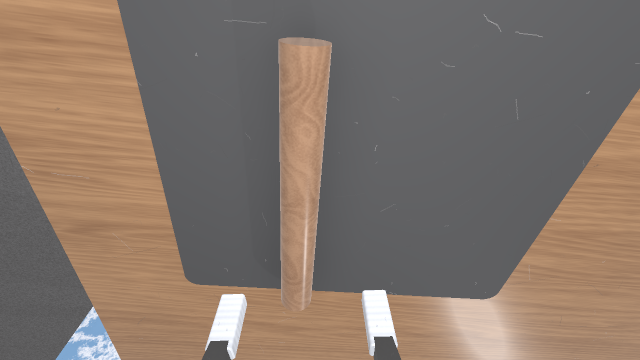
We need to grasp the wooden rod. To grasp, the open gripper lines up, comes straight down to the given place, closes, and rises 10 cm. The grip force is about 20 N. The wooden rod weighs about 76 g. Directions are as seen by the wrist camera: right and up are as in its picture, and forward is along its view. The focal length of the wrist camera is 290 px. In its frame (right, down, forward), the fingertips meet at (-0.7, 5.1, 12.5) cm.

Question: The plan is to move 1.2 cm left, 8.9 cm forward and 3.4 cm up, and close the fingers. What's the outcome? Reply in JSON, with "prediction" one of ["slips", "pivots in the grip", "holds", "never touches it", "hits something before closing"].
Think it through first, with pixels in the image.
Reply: Open fingertips: (260, 203) and (328, 201)
Their height above the table: 0.7 cm
Way in: clear.
The fingers overlap it by 2.0 cm from their tips.
Width at the pads: 2.7 cm
Once gripped, the pads press on it about 5° from head-on.
Weight: about 76 g
Center of mass: (299, 205), 0.2 cm horizontally from the middle of where it's gripped
The pads can hold that.
Answer: {"prediction": "holds"}

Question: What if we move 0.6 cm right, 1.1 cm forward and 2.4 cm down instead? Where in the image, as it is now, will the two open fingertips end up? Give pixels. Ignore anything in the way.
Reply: (264, 339) and (370, 336)

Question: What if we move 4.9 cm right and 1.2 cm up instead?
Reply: (358, 270) and (475, 266)

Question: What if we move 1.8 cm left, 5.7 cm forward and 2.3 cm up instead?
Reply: (240, 225) and (319, 222)

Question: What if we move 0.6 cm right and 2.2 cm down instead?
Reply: (260, 349) and (376, 346)

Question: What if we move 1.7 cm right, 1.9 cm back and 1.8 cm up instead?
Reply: (279, 271) and (415, 267)

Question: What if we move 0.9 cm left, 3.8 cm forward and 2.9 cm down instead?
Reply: (246, 323) and (335, 321)
